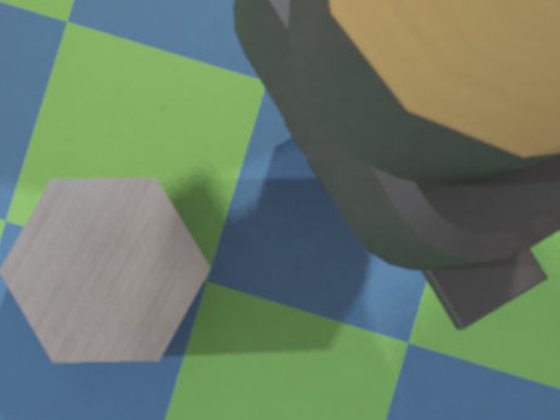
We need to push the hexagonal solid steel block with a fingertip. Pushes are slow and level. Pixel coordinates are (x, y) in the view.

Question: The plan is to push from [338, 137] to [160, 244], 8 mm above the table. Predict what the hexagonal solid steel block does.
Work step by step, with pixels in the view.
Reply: In the view, it goes mostly left.
The center of mass is at [107, 271].
The push's line passes through the center of mass.
Pushing left, through the center of mass, slides it with almost no turn.
Answer: It slides along with almost no turn.
